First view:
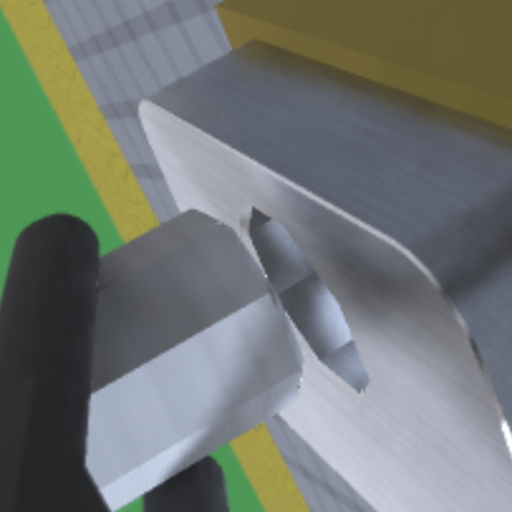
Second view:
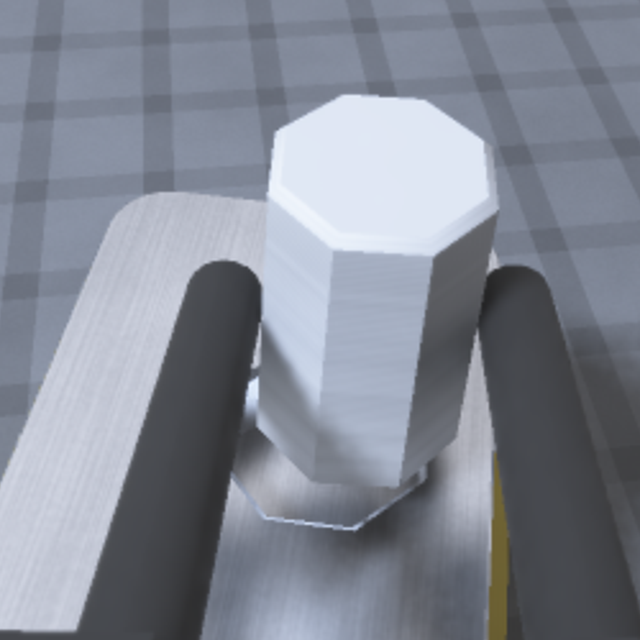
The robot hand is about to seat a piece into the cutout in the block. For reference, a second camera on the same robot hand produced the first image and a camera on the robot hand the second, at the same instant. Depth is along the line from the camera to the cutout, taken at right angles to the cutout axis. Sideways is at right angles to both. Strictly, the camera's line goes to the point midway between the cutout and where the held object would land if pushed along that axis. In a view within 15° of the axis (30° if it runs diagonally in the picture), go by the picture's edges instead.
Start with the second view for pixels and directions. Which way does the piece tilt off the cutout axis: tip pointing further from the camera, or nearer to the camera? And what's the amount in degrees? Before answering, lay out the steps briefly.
If it were straight, the piece would be seen about 38° from end-on
It's seen about 38° from end-on
Its tail end leans 38 - 38 = 0°
So: 0°
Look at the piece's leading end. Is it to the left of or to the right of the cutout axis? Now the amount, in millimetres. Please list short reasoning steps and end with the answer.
Tip at (357, 403), cutout at (325, 429)
Gap along the axis ≈ 5.4 mm
Pushed straight in, it lands at (355, 431)
Its miss has a component of 30.3 px to the right
Scale that way ≈ 7.95 px/mm
Offset = 30.3 / 7.95 = 3.8 mm
So: right, 3.8 mm
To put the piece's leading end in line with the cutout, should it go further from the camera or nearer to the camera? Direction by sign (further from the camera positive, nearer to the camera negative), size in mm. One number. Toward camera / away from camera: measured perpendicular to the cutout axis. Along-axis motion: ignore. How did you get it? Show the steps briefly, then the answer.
The second view: tip at (357, 403), cutout at (325, 429)
The first view: tip at (251, 298), cutout at (299, 301)
Let g be the gap along the axis, d the offset away from the second view's camera, and s the offset to the right in the second view
s ≈ 3.8 mm
In the second view it looks 3.0 mm out along the axis: 0.6 g + 0.8 d - 0.02 s = 3.0
In the first view it looks 4.7 mm out along the axis: 0.97 g + 0.23 d - 0.11 s = 4.7
Solving: g = 5.3 mm, d = -0.1 mm
So: 0.1
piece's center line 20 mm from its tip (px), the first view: (107, 380)
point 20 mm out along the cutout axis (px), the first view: (161, 387)
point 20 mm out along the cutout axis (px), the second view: (329, 320)
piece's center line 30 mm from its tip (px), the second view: (377, 228)
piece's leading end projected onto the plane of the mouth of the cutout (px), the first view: (288, 275)
